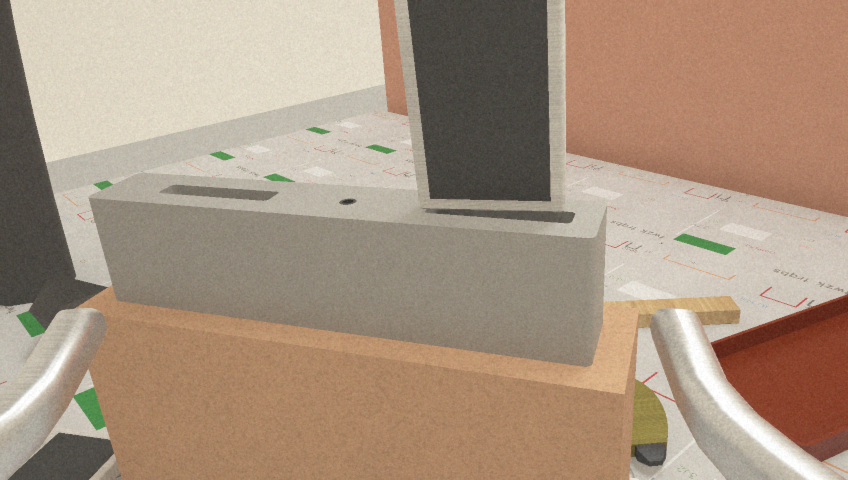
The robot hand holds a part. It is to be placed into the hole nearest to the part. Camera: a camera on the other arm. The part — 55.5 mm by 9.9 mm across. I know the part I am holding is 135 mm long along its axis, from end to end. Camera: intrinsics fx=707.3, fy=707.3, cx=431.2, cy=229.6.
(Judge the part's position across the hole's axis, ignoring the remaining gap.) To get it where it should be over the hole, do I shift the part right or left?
right
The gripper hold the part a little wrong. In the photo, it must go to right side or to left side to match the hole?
Right side
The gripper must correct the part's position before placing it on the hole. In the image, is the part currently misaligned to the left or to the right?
To the left
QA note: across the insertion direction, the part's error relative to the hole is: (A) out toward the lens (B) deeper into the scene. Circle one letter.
B
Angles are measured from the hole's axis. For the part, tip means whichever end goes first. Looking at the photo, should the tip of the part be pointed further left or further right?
It should be pointed further left.
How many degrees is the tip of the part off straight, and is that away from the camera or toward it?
7°, away from the camera
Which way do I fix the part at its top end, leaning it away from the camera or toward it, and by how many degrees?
Away from the camera, 7°
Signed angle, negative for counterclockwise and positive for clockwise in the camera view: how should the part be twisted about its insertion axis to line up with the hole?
6°
